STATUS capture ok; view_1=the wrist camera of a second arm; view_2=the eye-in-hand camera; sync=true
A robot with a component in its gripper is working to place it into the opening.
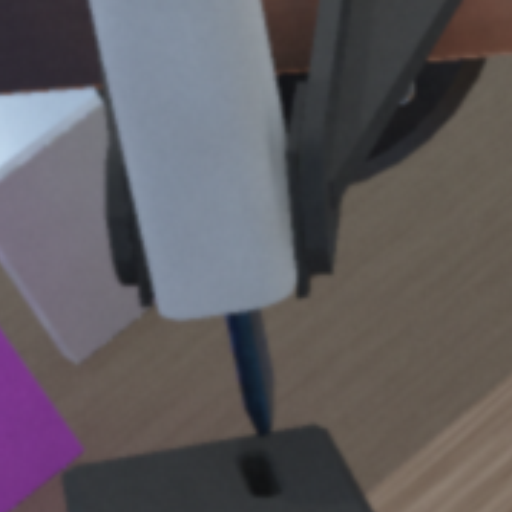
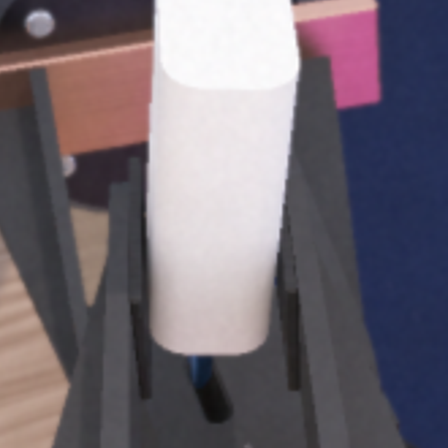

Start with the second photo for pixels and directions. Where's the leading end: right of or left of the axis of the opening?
left

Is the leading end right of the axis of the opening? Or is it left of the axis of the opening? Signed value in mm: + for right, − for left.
-1.1

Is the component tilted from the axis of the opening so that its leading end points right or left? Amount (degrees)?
left, 5.0 degrees

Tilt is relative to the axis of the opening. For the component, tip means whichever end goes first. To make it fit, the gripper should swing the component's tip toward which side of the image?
Right

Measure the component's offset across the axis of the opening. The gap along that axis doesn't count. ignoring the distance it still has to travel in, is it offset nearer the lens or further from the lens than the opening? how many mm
nearer the lens, 1.1 mm

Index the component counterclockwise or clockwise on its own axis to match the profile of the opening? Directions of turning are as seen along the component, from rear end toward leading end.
counterclockwise
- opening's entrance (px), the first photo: (259, 473)
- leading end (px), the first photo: (265, 423)
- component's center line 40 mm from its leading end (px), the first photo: (188, 44)
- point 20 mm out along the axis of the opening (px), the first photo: (240, 295)
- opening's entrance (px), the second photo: (207, 387)
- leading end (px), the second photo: (197, 367)
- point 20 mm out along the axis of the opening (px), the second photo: (202, 278)
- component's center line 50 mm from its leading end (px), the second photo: (222, 46)
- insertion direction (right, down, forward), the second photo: [0.05, 0.78, 0.62]
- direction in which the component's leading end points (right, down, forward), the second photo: [-0.04, 0.79, 0.61]
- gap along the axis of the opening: 5.2 mm
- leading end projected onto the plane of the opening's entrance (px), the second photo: (199, 394)
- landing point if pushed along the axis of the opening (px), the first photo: (270, 467)
